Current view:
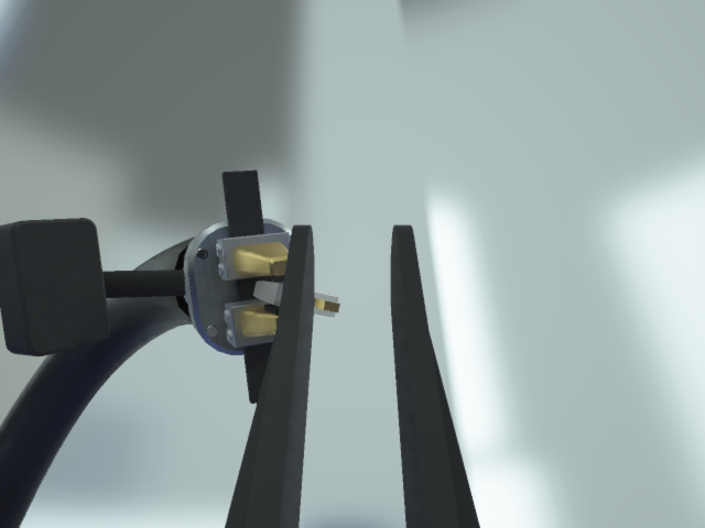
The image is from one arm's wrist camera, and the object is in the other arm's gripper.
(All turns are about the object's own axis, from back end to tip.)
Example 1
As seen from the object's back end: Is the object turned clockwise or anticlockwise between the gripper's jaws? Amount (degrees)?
anticlockwise, 20°
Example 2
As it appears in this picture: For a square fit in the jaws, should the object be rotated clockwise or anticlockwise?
anticlockwise
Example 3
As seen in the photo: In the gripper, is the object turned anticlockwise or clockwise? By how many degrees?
clockwise, 20°
